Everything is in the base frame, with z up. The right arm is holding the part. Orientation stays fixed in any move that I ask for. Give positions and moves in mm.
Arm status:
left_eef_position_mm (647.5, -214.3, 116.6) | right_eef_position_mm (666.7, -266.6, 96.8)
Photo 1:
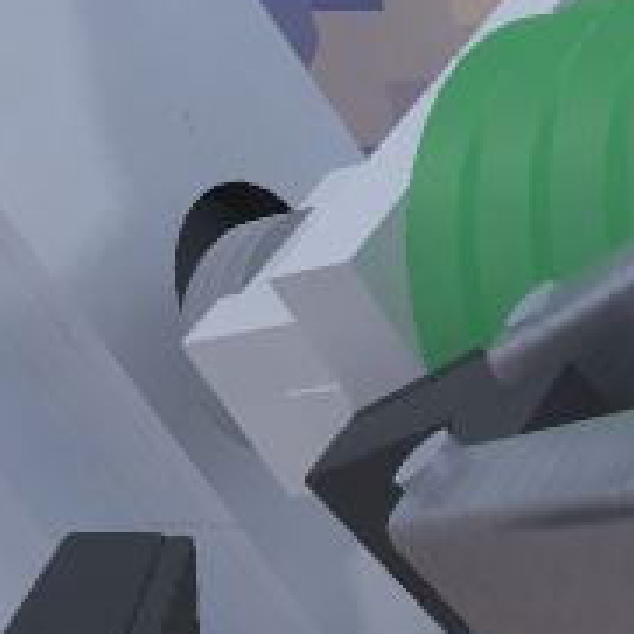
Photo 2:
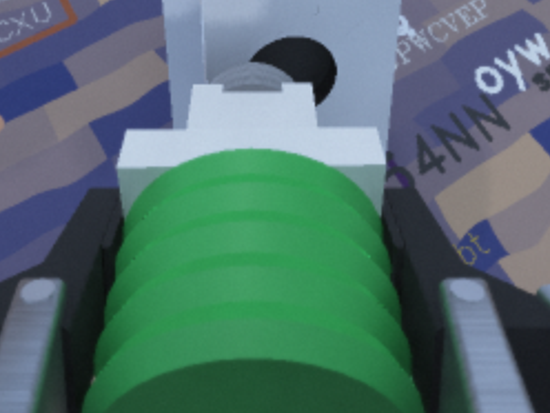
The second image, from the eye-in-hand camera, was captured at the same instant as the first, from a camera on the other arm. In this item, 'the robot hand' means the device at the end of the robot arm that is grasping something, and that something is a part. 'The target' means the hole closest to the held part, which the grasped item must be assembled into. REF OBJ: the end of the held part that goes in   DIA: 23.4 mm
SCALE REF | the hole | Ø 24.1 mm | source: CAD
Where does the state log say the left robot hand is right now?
(647.5, -214.3, 116.6)
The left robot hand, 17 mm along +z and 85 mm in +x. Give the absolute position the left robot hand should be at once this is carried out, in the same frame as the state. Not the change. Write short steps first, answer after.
Now at (647.5, -214.3, 116.6)
Move by (85.0, 0.0, 17.0)
x: 647.5 + 85.0 = 732.5
y: -214.3 + 0.0 = -214.3
z: 116.6 + 17.0 = 133.6
Final answer: (732.5, -214.3, 133.6)
